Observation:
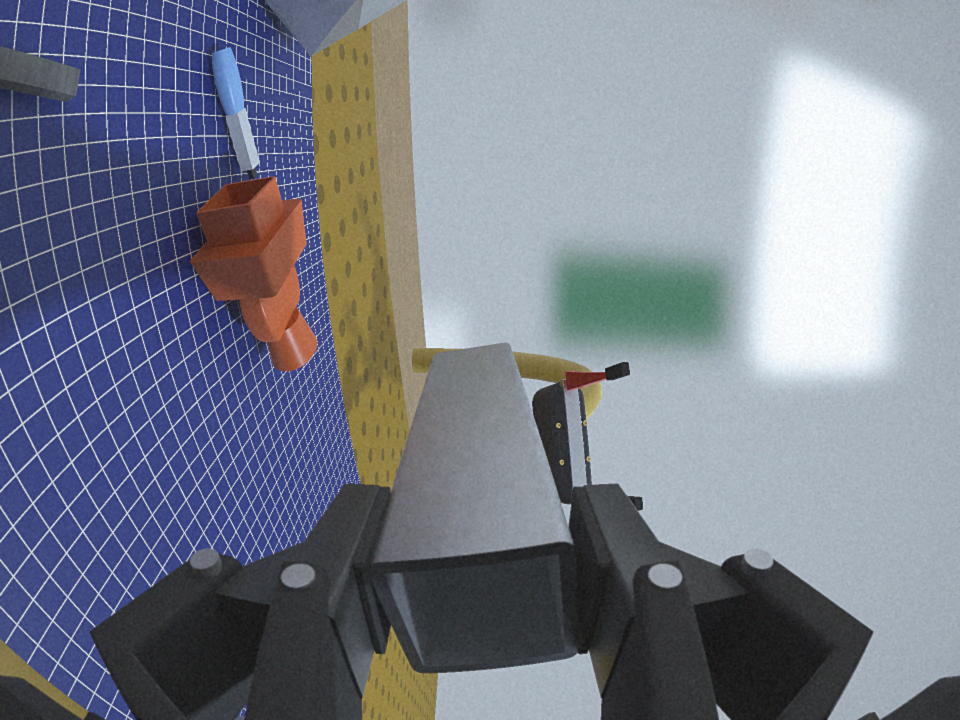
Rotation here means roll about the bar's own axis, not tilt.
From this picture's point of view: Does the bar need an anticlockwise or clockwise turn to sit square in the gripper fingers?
clockwise
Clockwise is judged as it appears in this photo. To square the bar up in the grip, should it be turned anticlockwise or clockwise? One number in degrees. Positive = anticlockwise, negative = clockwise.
-9
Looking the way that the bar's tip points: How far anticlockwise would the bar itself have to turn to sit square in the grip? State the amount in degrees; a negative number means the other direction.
-9
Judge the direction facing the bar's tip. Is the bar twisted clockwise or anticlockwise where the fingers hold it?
clockwise
